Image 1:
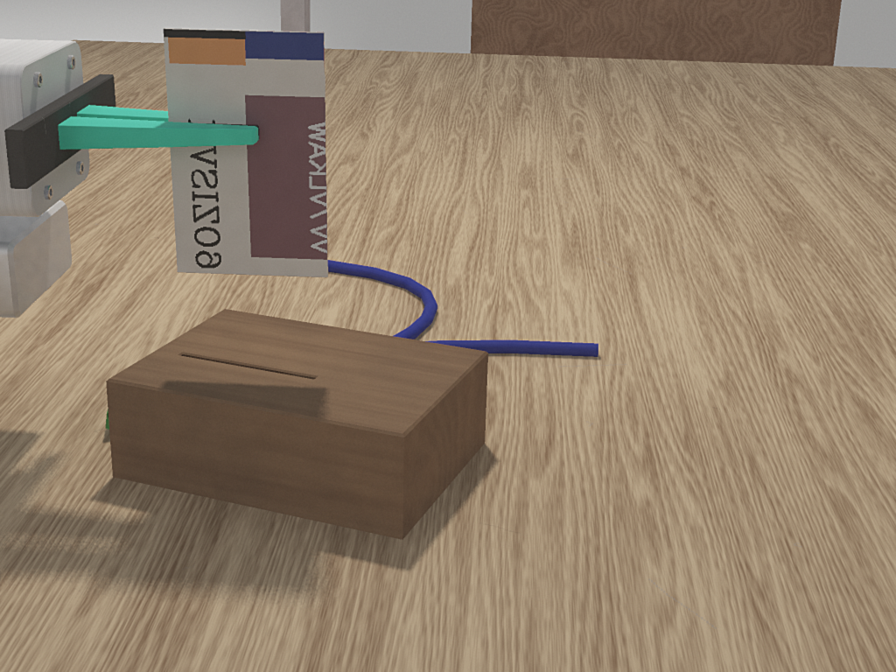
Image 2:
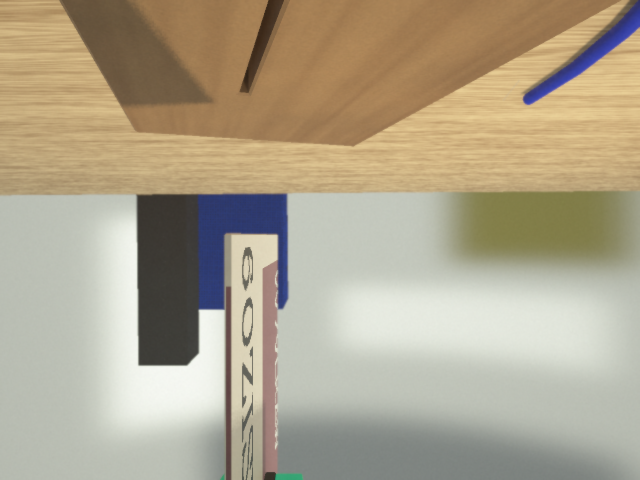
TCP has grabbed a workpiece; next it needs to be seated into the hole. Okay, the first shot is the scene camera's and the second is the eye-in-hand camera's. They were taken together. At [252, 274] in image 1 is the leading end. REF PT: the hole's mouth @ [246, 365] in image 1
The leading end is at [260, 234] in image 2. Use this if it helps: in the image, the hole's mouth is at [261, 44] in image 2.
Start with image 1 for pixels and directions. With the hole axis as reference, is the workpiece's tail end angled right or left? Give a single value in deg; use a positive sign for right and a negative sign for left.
-1

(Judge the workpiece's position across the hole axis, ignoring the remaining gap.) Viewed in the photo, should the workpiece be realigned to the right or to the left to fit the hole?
Left

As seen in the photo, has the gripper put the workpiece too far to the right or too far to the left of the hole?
It has put it too far to the right.

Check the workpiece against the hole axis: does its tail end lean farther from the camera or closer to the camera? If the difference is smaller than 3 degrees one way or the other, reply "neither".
neither

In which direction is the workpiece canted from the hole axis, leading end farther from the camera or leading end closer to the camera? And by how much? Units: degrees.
0 degrees

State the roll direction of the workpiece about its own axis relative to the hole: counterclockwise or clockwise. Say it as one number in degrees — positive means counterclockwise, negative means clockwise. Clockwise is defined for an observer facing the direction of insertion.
18

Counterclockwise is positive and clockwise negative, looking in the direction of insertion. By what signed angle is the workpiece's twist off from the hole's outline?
+18°

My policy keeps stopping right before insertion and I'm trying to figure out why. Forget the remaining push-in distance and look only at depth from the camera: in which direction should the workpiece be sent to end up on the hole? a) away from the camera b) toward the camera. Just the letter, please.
a

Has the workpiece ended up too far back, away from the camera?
No
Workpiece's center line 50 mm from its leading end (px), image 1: [247, 136]
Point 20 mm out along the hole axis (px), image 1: [245, 314]
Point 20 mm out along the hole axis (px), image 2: [262, 152]
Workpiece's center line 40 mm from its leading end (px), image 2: [260, 437]
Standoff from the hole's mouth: 35.4 mm
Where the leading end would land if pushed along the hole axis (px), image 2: [258, 53]
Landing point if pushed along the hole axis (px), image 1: [255, 366]

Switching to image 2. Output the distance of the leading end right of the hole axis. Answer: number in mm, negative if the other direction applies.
-0.6

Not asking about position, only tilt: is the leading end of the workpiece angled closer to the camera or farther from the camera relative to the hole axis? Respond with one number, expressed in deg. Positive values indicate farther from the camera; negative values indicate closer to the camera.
0
